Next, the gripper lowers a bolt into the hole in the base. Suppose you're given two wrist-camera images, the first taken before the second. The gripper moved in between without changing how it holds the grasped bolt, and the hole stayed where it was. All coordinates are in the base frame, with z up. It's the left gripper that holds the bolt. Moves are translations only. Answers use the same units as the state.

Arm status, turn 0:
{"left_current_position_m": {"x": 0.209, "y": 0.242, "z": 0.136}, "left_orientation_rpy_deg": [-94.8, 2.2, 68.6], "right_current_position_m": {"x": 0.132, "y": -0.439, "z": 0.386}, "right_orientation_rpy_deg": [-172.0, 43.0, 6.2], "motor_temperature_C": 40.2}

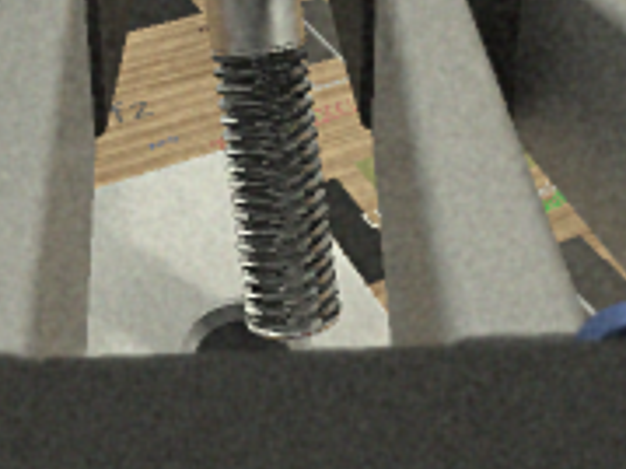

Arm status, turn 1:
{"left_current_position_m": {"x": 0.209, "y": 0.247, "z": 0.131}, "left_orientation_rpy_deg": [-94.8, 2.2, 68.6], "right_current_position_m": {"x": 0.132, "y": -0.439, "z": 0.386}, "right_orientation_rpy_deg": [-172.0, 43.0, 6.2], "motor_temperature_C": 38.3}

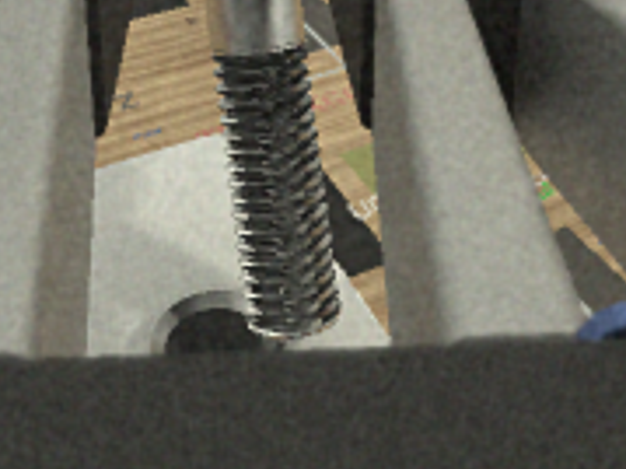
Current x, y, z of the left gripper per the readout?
{"x": 0.209, "y": 0.247, "z": 0.131}
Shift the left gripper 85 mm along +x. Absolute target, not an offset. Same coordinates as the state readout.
{"x": 0.294, "y": 0.247, "z": 0.131}
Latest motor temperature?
38.3 C
